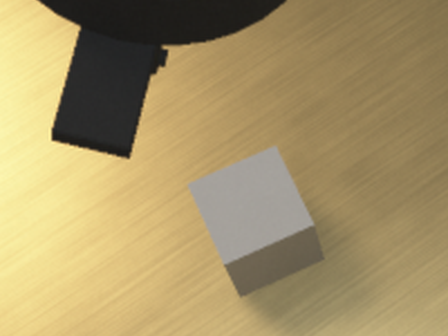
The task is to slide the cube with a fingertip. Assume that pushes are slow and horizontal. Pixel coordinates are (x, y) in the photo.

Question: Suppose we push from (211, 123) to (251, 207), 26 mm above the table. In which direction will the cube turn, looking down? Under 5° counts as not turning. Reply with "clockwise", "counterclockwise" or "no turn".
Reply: no turn
